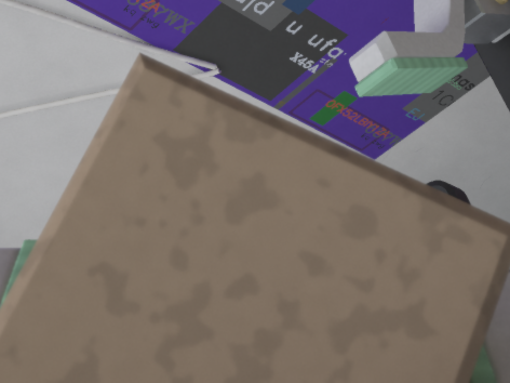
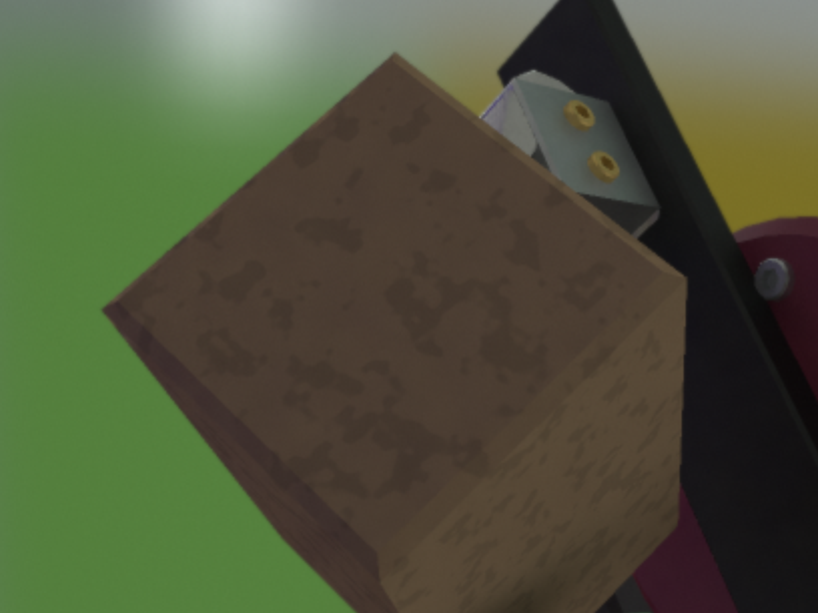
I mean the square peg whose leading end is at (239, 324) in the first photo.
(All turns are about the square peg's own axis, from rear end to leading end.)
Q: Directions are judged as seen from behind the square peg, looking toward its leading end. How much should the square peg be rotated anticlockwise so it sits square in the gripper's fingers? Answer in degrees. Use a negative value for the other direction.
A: +26
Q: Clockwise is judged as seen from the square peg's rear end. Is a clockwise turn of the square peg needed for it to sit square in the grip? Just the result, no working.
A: no
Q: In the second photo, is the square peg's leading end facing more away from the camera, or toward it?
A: toward
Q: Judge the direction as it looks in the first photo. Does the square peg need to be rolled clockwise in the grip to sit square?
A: no
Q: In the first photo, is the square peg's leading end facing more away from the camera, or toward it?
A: away
